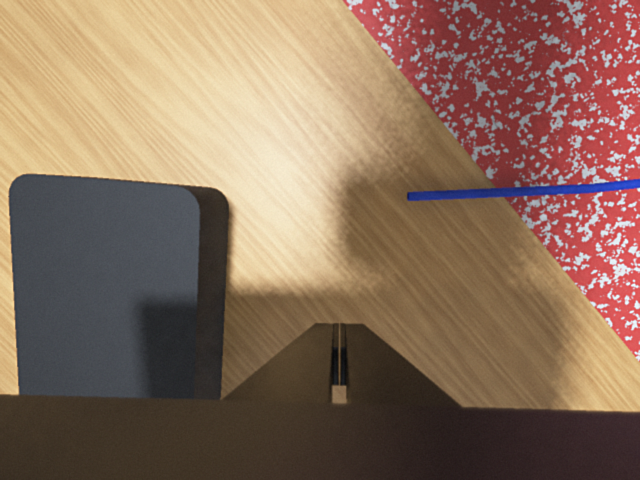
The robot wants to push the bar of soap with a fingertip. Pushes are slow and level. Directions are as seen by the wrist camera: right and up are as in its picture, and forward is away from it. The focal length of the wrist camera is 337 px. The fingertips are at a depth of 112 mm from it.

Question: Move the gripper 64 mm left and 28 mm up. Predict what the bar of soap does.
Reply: It slides, and turns counterclockwise by about 30° (seen from above).
